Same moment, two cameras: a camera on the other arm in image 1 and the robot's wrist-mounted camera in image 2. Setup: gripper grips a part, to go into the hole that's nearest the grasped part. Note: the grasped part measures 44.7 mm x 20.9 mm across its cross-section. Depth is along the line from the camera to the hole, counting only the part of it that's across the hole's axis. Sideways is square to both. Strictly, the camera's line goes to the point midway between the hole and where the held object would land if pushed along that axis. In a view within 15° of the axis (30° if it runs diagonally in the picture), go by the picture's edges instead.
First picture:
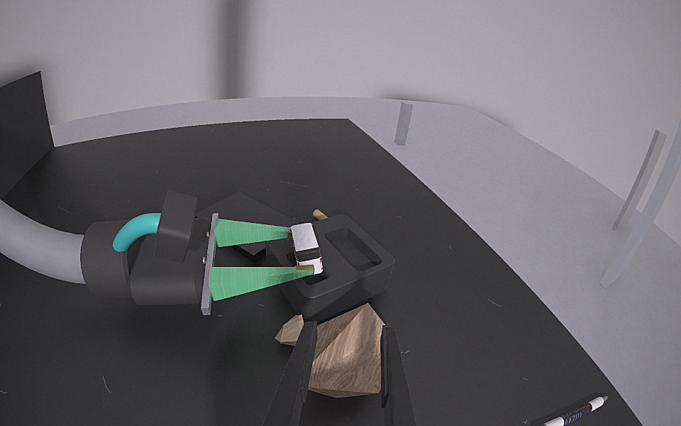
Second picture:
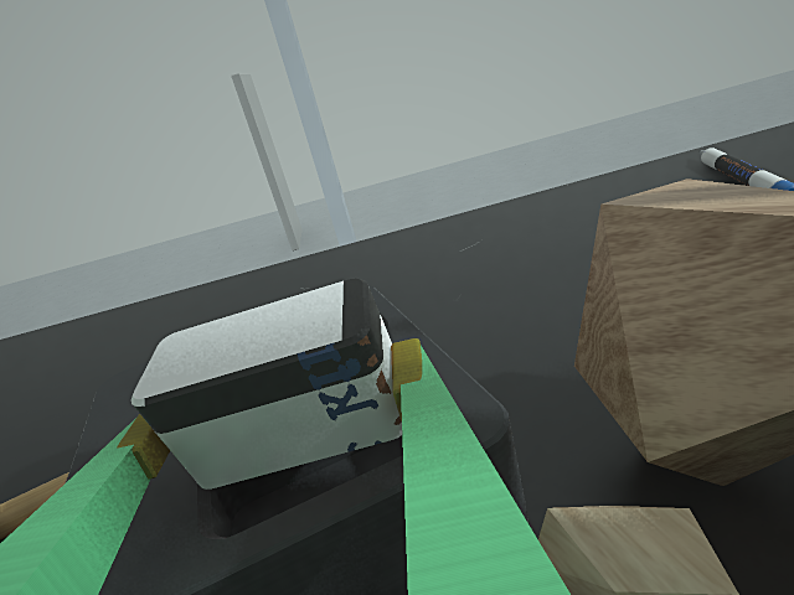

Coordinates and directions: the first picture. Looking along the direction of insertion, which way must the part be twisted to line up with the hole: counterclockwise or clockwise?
counterclockwise
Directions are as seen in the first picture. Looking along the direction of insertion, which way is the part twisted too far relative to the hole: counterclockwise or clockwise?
clockwise
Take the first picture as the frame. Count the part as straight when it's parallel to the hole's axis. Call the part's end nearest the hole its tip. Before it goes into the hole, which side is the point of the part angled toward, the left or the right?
It's angled toward the right.
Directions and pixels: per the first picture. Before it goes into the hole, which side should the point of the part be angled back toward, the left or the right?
It should be angled back toward the left.
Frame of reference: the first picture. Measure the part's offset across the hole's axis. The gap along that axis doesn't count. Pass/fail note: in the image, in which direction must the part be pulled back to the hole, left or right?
Left
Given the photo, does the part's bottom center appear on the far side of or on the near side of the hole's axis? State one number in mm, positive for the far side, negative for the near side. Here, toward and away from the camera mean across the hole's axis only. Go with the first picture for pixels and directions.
1.1
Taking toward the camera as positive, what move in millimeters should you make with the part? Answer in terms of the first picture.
1.1 mm
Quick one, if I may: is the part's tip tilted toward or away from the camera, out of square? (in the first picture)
Toward
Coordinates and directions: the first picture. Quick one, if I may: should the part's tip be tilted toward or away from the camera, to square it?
Away
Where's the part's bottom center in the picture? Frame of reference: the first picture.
(307,259)
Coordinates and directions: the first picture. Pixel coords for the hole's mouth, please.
(306,264)
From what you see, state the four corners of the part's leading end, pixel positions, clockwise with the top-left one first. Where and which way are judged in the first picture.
(294,247), (313,243), (322,272), (300,277)
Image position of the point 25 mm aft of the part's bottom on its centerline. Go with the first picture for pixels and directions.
(304,237)
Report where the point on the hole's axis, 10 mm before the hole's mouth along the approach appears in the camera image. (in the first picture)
(306,256)
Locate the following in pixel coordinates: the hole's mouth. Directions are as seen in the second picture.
(316,448)
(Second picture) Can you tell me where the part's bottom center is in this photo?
(306,427)
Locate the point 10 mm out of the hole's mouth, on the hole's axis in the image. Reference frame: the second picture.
(302,410)
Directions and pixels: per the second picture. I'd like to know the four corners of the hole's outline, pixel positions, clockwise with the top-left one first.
(205,463), (397,380), (437,431), (209,538)
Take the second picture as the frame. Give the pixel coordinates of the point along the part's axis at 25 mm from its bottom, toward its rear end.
(253,337)
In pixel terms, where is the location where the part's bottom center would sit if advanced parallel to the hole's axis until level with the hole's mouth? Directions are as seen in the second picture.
(313,445)
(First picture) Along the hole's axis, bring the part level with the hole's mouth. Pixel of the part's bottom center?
(307,263)
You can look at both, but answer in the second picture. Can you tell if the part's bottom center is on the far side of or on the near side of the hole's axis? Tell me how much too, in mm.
Far side, 1.4 mm
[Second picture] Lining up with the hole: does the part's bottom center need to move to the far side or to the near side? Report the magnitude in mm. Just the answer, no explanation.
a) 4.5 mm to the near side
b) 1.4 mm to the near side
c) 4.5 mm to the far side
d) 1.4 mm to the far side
b
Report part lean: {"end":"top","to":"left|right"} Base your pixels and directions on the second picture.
{"end":"top","to":"left"}
